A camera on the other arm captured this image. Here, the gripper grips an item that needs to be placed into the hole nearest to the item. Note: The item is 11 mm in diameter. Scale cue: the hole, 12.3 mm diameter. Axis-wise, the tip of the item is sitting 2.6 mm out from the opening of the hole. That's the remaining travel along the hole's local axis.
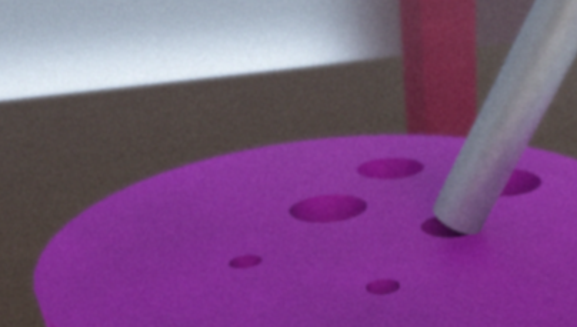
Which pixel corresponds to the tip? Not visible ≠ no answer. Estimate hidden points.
(457, 217)
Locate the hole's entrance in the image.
(449, 225)
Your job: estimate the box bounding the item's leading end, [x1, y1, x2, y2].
[432, 202, 480, 234]
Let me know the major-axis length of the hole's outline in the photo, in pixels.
58 px
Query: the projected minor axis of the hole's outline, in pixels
23 px
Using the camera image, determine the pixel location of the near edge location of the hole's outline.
(450, 237)
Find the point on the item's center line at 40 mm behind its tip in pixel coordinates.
(550, 38)
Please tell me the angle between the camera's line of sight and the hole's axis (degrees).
67°
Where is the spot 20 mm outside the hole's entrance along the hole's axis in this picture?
(446, 132)
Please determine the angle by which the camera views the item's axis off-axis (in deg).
65°
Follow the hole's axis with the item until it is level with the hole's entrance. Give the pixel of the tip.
(457, 229)
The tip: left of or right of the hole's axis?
Right
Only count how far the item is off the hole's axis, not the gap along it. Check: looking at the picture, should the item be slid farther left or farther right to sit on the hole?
Farther left
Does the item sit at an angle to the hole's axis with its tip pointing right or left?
Left
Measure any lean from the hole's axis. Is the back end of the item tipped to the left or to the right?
right
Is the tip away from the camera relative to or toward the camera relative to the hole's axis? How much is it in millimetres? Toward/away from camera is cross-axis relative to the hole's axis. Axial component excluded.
Toward, 2.0 mm
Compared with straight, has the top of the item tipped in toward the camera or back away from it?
It has tipped 6 degrees in toward the camera.
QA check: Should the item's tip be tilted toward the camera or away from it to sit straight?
The tip should be tilted 6° toward the camera.
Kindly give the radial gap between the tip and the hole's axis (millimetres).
2.5 mm
